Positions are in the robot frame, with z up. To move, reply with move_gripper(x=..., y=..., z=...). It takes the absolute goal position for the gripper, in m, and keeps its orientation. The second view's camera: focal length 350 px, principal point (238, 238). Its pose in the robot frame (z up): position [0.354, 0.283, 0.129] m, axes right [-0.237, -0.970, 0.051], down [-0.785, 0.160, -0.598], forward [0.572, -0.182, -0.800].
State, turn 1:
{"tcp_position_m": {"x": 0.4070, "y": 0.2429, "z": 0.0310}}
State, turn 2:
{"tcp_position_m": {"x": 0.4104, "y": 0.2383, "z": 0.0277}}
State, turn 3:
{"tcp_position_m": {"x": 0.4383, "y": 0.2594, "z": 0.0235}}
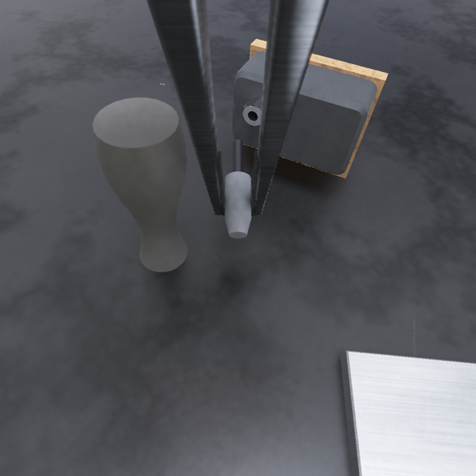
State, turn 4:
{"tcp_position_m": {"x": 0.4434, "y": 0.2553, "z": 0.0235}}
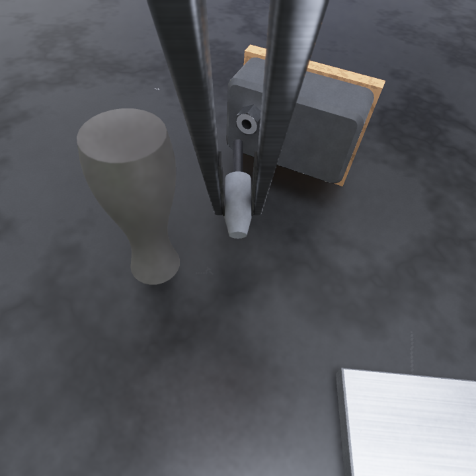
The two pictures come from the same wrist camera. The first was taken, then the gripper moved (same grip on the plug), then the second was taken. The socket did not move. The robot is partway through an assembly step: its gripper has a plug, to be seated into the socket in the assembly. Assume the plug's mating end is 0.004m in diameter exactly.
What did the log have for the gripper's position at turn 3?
{"x": 0.4383, "y": 0.2594, "z": 0.0235}

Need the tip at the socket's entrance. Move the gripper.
move_gripper(x=0.4475, y=0.2509, z=0.0283)
